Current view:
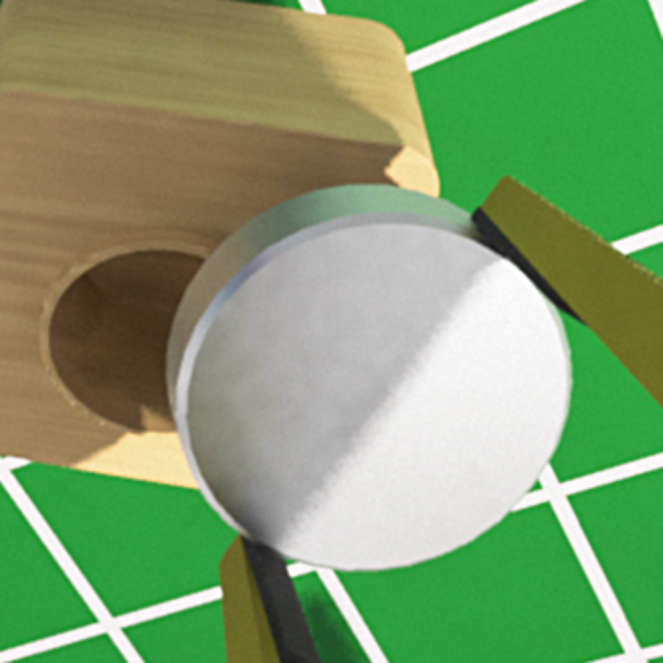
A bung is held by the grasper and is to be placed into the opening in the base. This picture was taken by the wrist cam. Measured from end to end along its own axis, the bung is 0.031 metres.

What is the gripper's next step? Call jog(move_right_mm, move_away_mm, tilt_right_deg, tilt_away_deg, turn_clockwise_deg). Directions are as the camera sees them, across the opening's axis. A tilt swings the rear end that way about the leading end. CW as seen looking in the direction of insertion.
jog(-21.0, 11.0, -9, 12, 0)
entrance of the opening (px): [161, 345]
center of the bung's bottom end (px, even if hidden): [315, 295]
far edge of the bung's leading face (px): [317, 378]
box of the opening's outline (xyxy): [48, 249, 276, 433]
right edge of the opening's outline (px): [276, 346]
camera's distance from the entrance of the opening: 20.2 cm
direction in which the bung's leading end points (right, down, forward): [-0.02, -0.29, 0.96]
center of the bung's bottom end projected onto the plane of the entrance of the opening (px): [314, 281]
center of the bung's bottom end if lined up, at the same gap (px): [160, 359]
